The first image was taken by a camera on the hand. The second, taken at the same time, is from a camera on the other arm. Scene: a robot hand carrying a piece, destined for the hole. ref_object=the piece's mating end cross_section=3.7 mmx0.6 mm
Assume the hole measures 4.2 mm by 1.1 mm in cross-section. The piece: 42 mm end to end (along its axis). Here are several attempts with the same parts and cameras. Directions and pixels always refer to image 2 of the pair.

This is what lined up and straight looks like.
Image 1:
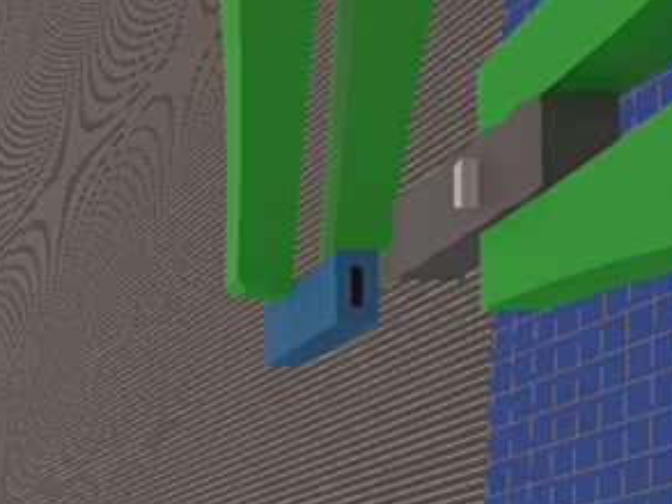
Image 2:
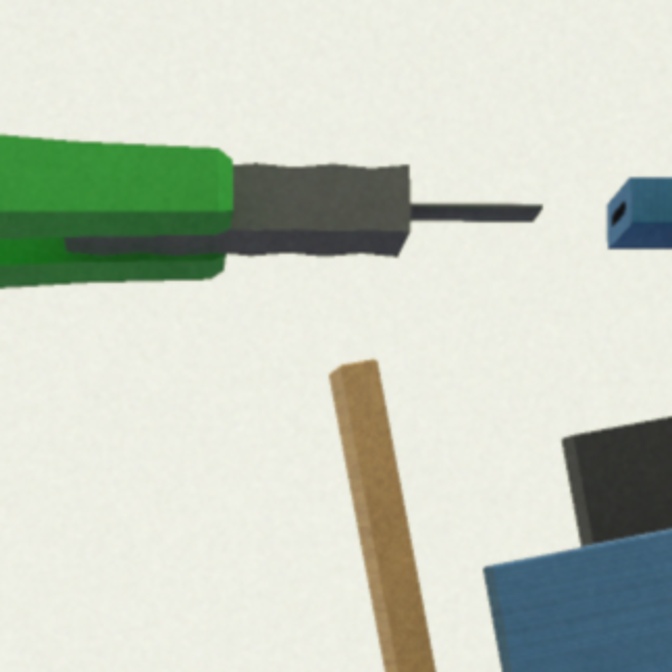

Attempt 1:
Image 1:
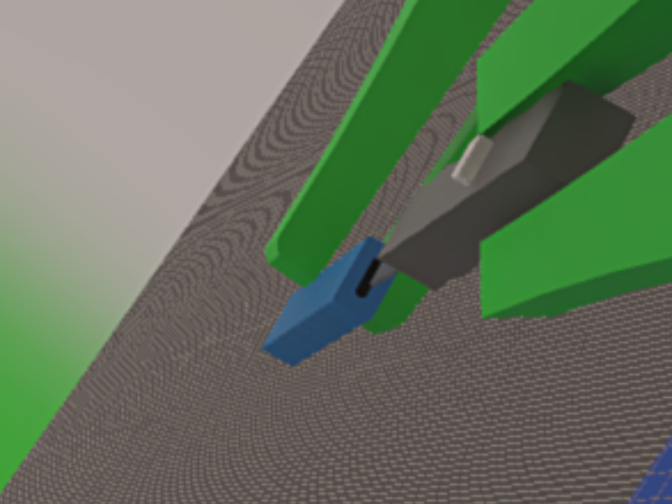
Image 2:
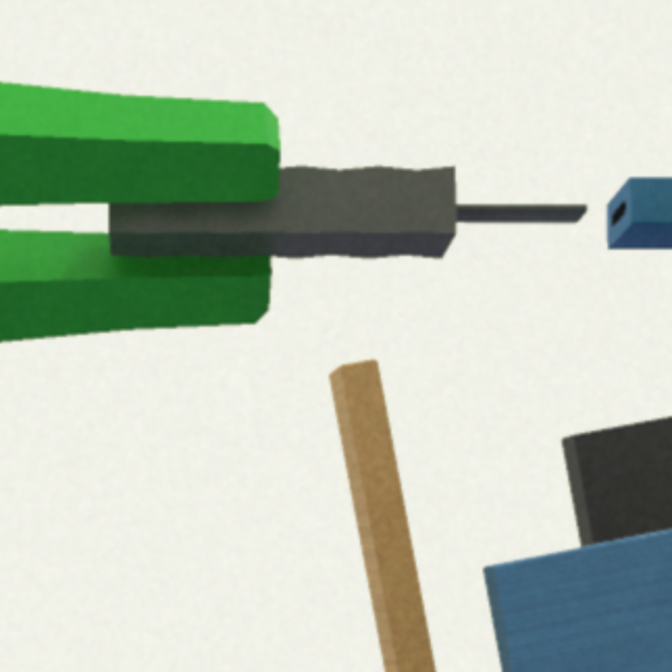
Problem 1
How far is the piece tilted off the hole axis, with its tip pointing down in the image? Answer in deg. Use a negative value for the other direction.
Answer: 0
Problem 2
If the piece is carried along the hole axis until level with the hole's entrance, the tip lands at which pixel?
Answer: (618, 214)
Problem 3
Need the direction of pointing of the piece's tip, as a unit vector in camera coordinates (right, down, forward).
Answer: [1.00, 0.00, 0.02]
